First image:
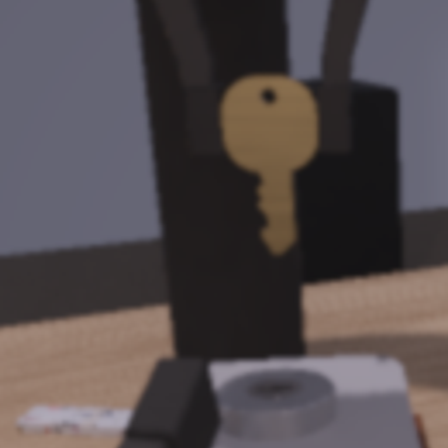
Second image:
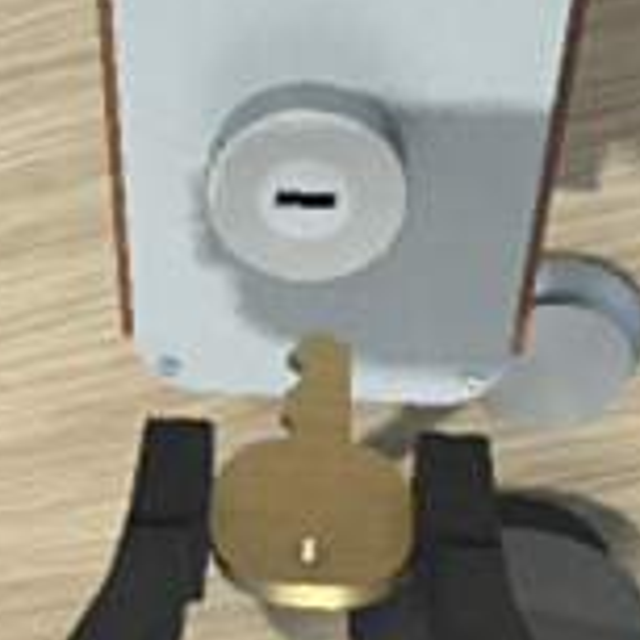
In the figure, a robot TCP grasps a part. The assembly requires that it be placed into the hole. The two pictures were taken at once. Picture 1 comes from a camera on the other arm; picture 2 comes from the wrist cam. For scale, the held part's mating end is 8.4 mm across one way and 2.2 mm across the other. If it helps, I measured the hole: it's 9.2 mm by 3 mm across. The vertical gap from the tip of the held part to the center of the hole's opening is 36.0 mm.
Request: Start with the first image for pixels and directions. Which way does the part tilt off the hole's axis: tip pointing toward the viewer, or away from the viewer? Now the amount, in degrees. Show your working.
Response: If it were straight, the part would be seen about 76° from end-on
It's seen about 76° from end-on
Its rear end leans 76 - 76 = 0°
Final answer: 0°

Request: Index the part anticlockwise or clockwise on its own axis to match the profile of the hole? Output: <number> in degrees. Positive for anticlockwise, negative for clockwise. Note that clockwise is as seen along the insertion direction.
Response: 0

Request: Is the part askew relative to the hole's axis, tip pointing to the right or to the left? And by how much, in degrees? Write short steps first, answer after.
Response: Tip at [278, 251]
30 mm back along its center line: [270, 130]
If it were straight, that would be at [269, 130]
The difference has a component of 0.9 px to the right
At about 4.21 px/mm, that's 0.9 / 4.21 = 0.2 mm
Its rear end leans asin(0.2 / 30) = 0° that way
Final answer: 0°
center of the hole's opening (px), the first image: [274, 388]
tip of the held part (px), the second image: [318, 338]
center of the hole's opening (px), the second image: [305, 199]
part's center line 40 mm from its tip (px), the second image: [308, 577]
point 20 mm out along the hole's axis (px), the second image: [299, 278]
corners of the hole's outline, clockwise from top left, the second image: [275, 190], [336, 192], [335, 209], [274, 206]
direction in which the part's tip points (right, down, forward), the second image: [0.10, -0.65, 0.75]
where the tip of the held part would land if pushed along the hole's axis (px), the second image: [327, 187]
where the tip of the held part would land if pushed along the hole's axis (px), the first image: [287, 384]
